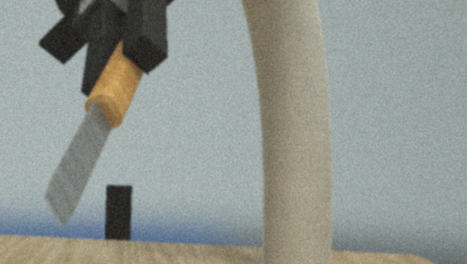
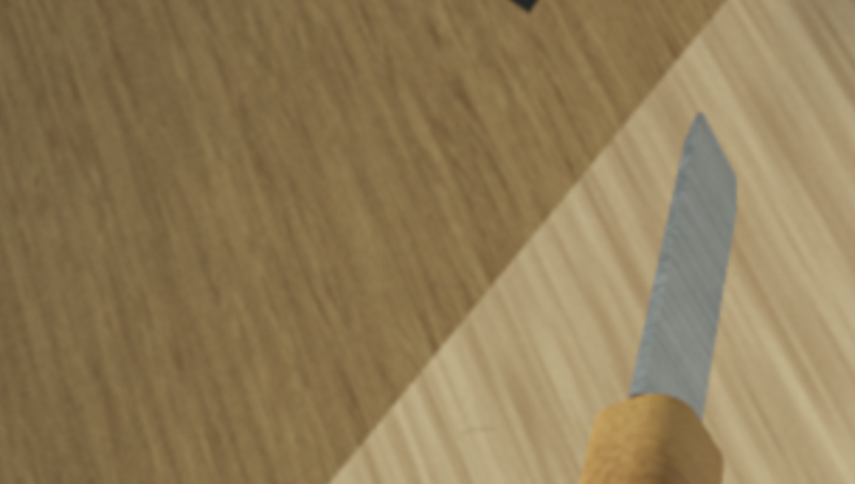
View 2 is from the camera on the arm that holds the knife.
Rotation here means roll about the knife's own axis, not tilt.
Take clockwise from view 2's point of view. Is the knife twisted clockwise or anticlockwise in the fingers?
anticlockwise
